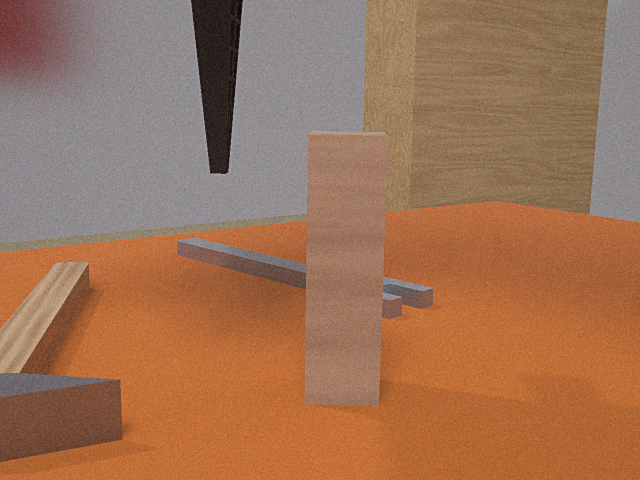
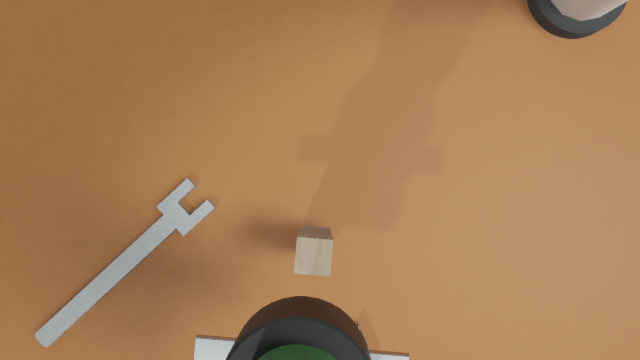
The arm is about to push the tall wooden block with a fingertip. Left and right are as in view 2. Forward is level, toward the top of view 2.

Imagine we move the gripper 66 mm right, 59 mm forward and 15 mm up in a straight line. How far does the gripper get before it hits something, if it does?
All the way
